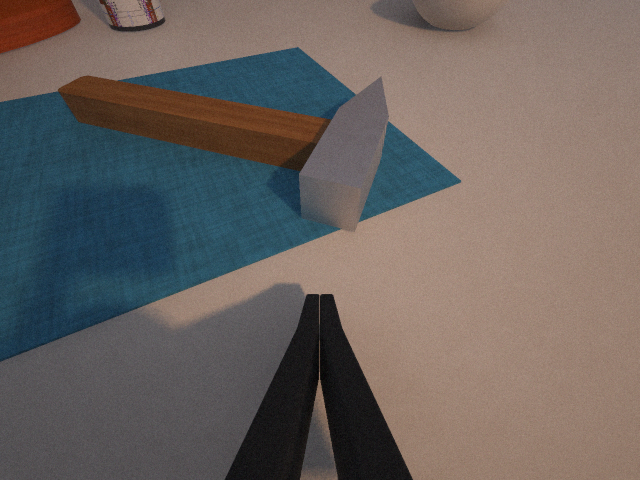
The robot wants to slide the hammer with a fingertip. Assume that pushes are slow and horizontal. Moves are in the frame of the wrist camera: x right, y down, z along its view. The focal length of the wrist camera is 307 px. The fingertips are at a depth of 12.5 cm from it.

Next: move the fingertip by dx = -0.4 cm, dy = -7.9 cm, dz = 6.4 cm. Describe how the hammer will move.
It slides, and turns clockwise by about 10° (seen from above).
